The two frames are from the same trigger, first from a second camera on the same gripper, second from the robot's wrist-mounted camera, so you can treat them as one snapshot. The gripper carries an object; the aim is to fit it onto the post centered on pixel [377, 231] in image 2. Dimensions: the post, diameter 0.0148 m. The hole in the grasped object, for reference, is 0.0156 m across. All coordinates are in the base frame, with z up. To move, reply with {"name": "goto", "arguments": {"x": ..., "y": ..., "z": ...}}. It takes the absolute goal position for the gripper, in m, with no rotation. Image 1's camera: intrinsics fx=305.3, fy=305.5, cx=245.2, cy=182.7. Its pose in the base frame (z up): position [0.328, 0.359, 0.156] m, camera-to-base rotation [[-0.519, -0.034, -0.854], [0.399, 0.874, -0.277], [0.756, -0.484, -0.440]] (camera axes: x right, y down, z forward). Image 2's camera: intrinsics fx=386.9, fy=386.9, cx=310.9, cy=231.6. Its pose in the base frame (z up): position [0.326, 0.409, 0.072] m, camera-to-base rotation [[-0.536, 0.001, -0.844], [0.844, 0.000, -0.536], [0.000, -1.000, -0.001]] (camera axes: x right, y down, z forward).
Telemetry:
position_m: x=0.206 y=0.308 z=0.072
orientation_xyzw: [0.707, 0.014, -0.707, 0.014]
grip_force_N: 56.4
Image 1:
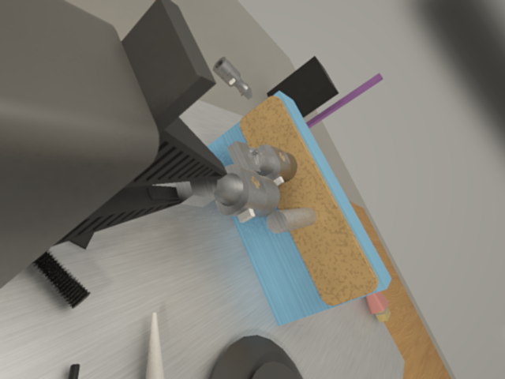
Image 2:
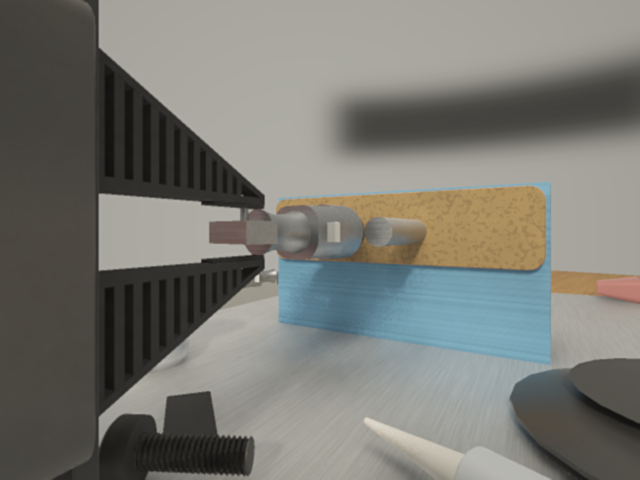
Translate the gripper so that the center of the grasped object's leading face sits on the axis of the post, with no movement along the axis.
{"name": "goto", "arguments": {"x": 0.206, "y": 0.326, "z": 0.072}}
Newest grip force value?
56.4 N
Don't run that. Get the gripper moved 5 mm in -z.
{"name": "goto", "arguments": {"x": 0.206, "y": 0.308, "z": 0.067}}
